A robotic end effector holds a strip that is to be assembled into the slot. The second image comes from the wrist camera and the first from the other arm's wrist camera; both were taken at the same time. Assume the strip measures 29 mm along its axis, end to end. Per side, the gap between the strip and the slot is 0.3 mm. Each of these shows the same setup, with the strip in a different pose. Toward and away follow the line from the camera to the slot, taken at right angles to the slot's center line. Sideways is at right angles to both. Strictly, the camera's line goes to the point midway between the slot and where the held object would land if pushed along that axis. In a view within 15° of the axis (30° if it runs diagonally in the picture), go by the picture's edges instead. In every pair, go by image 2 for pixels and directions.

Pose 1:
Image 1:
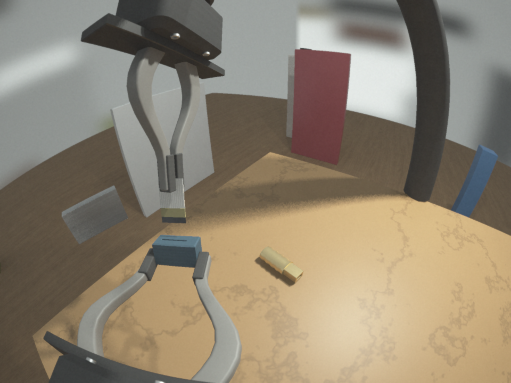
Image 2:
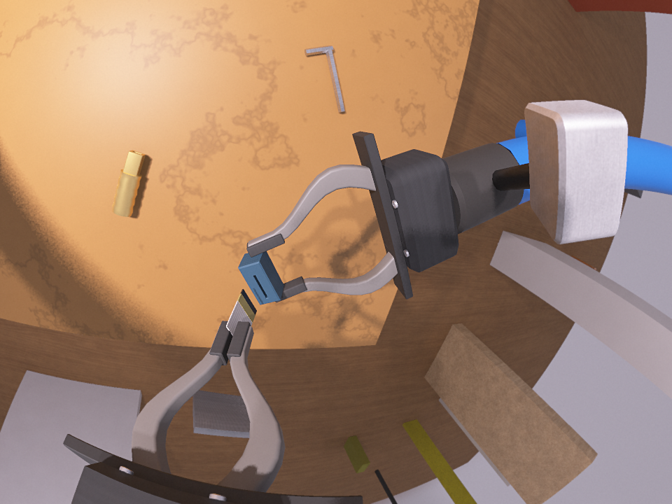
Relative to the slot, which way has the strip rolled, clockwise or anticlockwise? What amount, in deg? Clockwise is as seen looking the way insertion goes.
0 degrees
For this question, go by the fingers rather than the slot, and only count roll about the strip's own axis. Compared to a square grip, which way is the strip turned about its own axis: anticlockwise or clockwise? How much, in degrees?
16 degrees anticlockwise
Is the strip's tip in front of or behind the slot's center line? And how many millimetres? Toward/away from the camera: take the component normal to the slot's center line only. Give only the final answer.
3.5 mm behind
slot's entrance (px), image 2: (260, 287)
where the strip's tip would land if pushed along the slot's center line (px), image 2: (253, 289)
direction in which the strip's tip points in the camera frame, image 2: [0.04, -0.53, 0.85]

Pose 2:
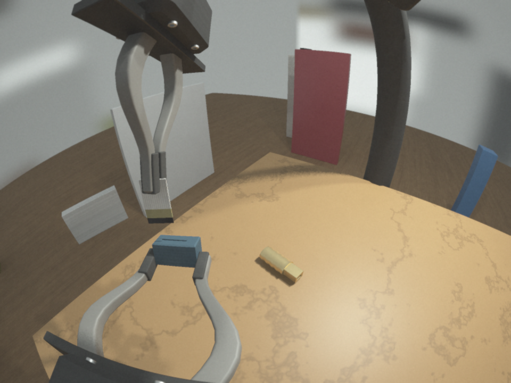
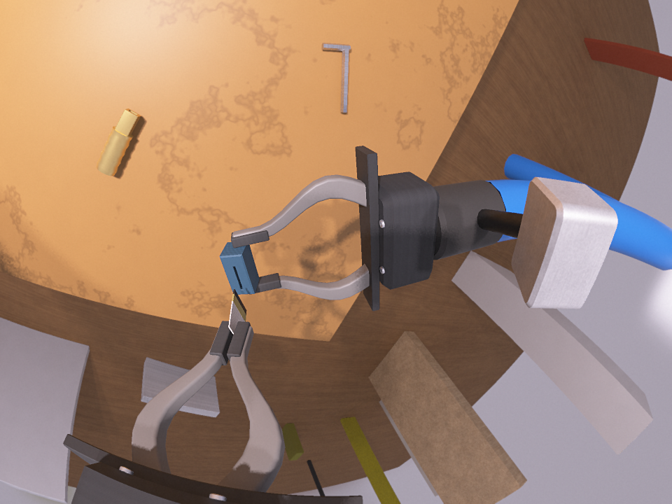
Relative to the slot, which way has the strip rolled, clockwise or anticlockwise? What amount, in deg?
7 degrees anticlockwise
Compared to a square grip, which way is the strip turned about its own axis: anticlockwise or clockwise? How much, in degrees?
11 degrees anticlockwise
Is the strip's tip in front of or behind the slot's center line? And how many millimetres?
3.2 mm behind
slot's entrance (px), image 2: (238, 278)
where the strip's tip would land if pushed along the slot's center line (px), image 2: (245, 285)
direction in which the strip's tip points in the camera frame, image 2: [-0.18, -0.53, 0.83]
